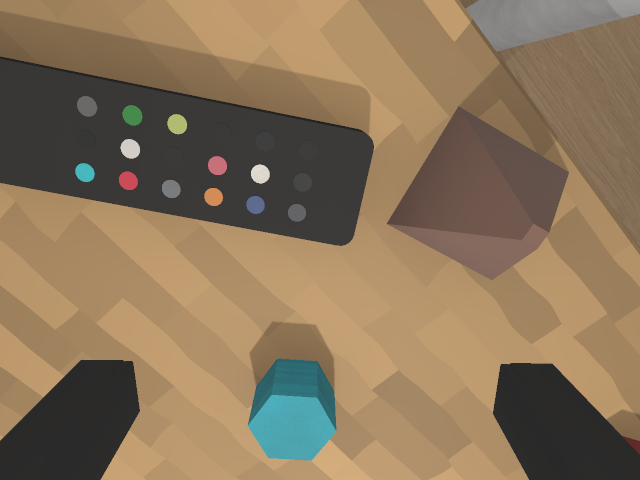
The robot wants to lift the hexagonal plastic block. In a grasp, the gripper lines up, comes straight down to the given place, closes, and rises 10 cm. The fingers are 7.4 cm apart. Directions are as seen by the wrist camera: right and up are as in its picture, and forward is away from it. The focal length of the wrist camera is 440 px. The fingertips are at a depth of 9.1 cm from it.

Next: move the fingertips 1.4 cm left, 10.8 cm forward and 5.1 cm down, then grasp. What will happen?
It's held firmly, and lifts cleanly.

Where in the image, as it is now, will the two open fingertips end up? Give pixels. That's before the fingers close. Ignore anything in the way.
(207, 419) and (370, 421)

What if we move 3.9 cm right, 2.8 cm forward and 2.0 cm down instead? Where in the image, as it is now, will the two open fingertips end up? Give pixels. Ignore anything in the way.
(323, 425) and (596, 427)

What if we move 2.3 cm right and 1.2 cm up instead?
(248, 327) and (606, 330)

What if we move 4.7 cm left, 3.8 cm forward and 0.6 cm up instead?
(32, 323) and (284, 325)

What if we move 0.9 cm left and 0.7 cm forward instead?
(108, 375) and (442, 378)

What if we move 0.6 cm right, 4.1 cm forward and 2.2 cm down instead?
(215, 411) and (461, 413)
